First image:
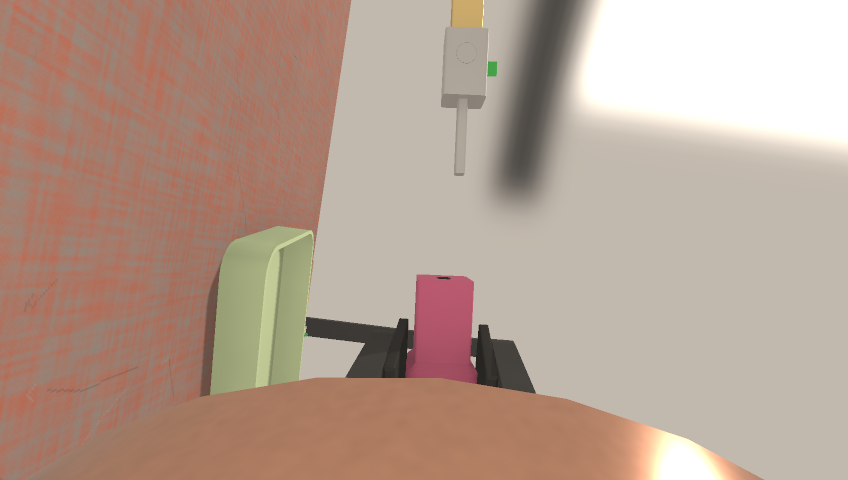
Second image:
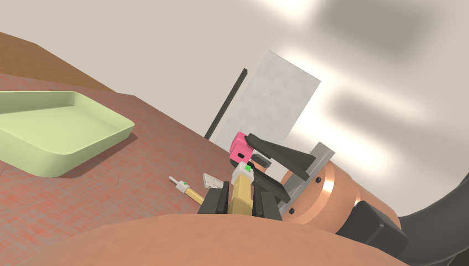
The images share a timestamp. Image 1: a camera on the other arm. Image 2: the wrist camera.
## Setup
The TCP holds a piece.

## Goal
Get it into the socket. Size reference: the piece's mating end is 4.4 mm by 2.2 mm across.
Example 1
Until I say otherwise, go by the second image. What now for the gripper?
Roll the piece 2 deg counterclockwise, as seen from its rear end. Shift the piece 2.3 mm left and 1.3 mm away from the camera. Then slide it straight in.
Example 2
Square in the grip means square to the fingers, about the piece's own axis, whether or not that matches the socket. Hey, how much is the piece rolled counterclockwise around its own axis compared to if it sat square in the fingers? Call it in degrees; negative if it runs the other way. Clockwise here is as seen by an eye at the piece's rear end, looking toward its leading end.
-29
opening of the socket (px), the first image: [443, 277]
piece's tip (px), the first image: [459, 174]
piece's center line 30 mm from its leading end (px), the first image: [465, 33]
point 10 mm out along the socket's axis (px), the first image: [445, 231]
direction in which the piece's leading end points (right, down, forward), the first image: [-0.05, 1.00, 0.00]
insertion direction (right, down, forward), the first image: [-0.05, 1.00, 0.00]
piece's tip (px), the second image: [243, 163]
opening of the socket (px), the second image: [240, 155]
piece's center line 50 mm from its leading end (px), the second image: [241, 199]
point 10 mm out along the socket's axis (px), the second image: [240, 159]
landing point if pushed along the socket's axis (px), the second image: [244, 154]
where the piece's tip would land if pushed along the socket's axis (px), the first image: [454, 279]
